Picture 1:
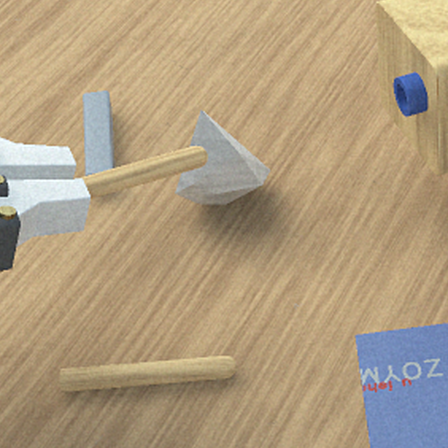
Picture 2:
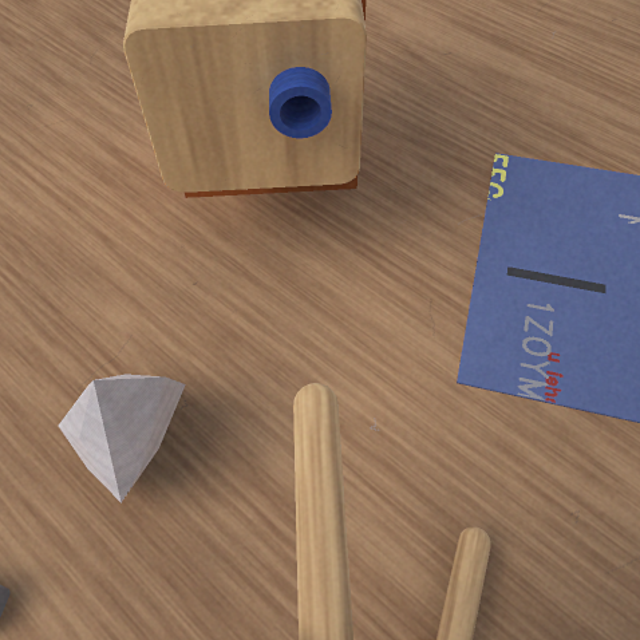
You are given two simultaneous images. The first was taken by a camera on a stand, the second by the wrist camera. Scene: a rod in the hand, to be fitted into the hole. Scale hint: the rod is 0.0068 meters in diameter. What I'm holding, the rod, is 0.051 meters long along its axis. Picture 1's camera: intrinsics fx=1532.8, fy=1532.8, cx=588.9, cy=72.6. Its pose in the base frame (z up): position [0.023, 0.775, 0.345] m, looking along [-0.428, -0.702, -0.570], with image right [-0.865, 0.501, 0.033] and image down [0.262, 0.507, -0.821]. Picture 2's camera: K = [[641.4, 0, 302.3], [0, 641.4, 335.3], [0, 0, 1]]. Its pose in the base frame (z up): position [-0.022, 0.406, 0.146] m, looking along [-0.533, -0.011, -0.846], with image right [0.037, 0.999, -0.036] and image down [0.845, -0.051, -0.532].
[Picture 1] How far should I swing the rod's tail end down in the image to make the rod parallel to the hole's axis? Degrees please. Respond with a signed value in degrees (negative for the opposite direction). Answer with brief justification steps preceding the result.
Tip at (207, 154)
30 mm back along its center line: (107, 182)
If it were straight, that would be at (107, 183)
The difference has a component of 1.0 px up in the image
At about 3.42 px/mm, that's 1.0 / 3.42 = 0.3 mm
Its tail end leans asin(0.3 / 30) = 1° that way, so its tip points down in the image
So: 1

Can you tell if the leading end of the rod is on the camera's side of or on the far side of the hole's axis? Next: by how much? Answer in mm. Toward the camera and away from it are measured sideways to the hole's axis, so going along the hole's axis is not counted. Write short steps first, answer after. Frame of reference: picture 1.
Picture 1: tip at (207, 154), hole at (401, 97)
Picture 2: tip at (315, 385), hole at (300, 113)
Let g be the gap along the axis, d the offset away from picture 1's camera, and s the offset downward in picture 1
s ≈ 0.0 mm
In picture 1 it looks 60.5 mm out along the axis: 0.95 g + 0.32 d = 60.5
In picture 2 it looks 0.0 mm across the axis (right is positive): -0.79 d + 0.61 s = 0.0
Solving: g = 63.7 mm, d = 0.0 mm
So: 0.0 mm
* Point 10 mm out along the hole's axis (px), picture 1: (372, 105)
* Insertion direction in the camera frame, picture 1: [0.86, -0.26, 0.43]
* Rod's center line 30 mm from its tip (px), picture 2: (324, 591)
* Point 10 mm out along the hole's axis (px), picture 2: (302, 146)
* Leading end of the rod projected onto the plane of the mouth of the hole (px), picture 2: (300, 113)
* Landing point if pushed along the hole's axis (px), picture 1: (401, 97)
